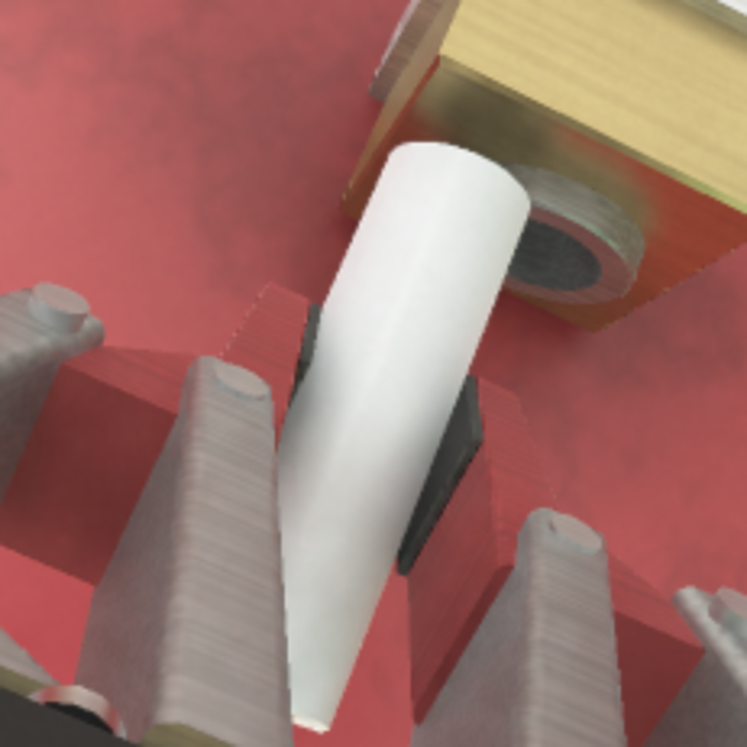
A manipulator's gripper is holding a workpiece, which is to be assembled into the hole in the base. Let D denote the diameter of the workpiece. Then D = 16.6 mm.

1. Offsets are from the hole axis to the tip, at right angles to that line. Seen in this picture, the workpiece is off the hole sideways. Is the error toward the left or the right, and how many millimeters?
Toward the left, 10.4 mm
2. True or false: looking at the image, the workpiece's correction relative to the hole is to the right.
True
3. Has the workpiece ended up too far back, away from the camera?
No
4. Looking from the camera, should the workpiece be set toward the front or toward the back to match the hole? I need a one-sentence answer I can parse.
It should be set toward the back.
